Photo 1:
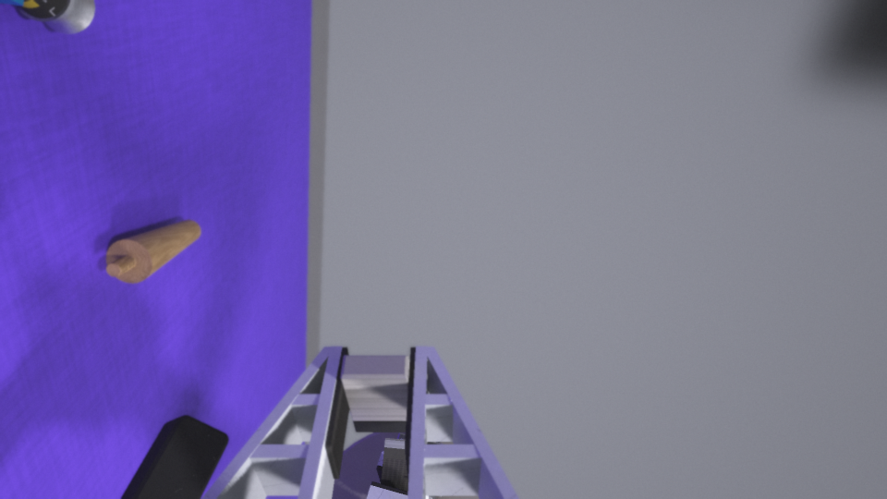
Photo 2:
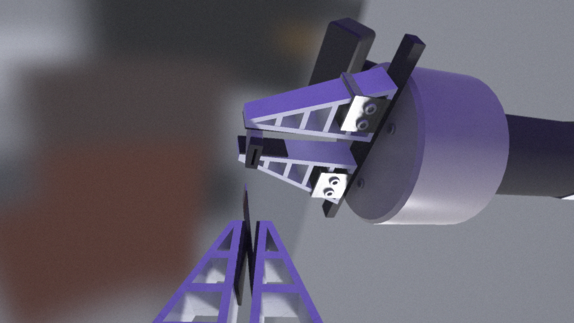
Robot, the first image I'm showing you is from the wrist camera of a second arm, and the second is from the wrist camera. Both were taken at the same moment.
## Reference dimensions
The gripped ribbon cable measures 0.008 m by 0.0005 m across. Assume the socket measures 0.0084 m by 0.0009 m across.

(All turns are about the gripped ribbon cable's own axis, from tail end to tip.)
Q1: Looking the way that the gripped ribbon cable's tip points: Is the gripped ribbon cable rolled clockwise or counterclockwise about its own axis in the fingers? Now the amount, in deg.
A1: 11.4 deg clockwise
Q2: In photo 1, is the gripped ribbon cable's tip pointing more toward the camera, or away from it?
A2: toward
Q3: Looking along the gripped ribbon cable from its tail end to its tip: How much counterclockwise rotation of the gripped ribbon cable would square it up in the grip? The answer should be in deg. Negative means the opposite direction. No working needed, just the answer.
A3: 11.4
